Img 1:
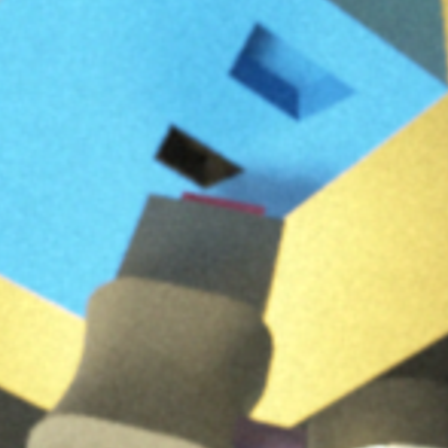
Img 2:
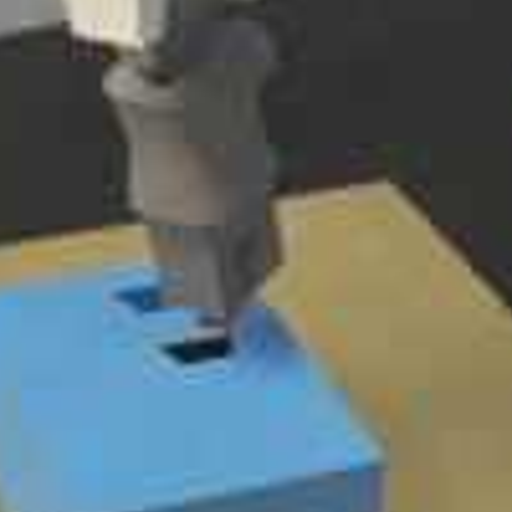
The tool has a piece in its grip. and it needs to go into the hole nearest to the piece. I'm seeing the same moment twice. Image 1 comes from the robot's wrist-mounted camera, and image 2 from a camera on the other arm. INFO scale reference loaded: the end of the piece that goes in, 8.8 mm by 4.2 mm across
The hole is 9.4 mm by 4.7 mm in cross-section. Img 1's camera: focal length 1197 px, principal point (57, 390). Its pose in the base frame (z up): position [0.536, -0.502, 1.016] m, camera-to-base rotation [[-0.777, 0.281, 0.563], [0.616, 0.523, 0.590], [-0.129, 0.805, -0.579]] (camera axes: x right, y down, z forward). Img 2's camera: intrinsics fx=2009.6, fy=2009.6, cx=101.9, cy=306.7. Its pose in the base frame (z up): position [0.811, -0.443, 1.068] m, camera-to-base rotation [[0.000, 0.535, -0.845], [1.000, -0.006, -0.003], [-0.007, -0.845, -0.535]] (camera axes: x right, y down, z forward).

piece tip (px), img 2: (231, 312)
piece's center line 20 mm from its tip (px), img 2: (205, 187)
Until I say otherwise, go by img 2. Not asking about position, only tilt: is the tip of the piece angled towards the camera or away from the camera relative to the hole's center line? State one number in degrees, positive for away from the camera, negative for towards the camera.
5
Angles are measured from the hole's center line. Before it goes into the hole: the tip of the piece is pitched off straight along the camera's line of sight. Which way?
Away from the lens
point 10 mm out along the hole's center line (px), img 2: (202, 285)
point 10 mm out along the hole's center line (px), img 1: (187, 229)
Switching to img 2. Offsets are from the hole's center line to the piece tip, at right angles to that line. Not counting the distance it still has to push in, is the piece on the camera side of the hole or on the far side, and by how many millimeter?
On the far side, 1.6 mm.
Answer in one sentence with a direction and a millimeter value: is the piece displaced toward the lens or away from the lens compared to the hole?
It is displaced 1.6 mm away from the lens.
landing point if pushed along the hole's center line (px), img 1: (224, 179)
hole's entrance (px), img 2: (201, 350)
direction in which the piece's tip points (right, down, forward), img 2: [0.20, 0.79, 0.58]
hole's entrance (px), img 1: (193, 161)
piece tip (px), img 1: (222, 213)
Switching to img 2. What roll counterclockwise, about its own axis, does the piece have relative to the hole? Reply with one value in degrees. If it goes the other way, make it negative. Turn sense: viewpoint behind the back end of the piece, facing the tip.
34
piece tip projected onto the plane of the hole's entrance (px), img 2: (230, 344)
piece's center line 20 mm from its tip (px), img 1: (178, 344)
